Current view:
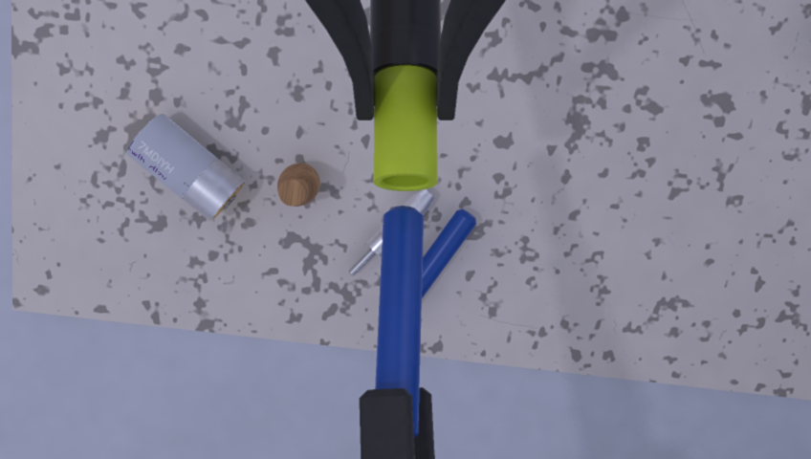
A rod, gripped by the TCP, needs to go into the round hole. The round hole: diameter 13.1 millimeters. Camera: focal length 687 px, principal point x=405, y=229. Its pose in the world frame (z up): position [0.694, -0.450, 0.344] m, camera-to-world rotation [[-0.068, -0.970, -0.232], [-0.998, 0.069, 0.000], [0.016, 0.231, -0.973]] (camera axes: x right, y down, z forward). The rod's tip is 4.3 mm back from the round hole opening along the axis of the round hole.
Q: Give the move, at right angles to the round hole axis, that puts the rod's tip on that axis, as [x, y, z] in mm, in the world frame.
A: [6.6, -0.7, 13.8]

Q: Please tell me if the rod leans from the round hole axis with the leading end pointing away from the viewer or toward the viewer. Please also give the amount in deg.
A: 7.5° away

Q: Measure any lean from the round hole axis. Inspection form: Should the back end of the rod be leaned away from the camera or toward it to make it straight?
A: The back end should be leaned 7.5° away from the camera.

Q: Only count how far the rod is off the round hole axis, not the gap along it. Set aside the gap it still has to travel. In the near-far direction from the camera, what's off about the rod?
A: It's too far from the camera.

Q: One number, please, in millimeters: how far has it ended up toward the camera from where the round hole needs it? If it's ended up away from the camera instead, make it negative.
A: -15.3 mm

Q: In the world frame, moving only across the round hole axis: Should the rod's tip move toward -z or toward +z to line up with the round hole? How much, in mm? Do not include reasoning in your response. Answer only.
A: 13.8 mm +z

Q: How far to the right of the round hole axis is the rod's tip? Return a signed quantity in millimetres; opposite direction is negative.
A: -0.5

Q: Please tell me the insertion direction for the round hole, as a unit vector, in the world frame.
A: [0.90, -0.07, -0.43]
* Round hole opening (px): x=405, y=182
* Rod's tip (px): x=403, y=210
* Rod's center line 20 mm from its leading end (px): x=401, y=274
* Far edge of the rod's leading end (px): x=403, y=215
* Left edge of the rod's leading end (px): x=390, y=210
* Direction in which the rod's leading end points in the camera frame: [0.03, -0.94, 0.34]
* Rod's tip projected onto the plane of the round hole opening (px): x=403, y=196
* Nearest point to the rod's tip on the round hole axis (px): x=405, y=197
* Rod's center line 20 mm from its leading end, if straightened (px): x=403, y=276
